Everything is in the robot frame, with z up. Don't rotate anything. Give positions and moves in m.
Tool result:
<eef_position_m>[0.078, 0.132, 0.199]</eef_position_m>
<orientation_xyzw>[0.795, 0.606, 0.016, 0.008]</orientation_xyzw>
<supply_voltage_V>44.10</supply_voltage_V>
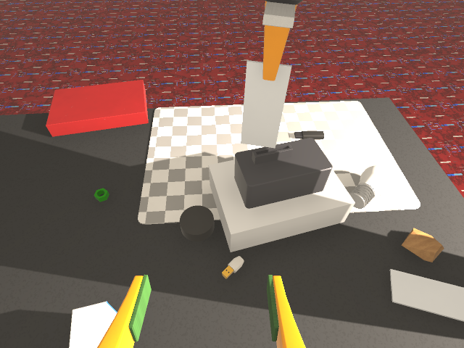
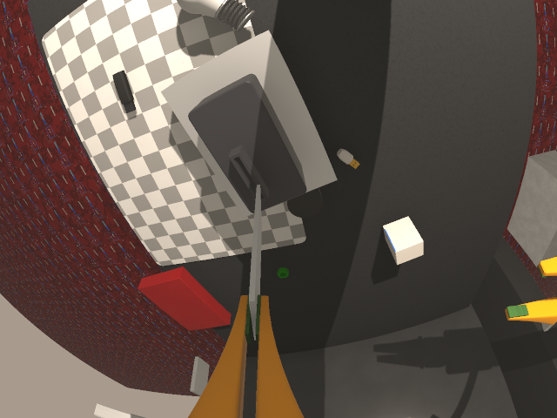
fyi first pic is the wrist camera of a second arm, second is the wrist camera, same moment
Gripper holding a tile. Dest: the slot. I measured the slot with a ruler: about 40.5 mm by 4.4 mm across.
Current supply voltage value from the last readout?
44.10 V
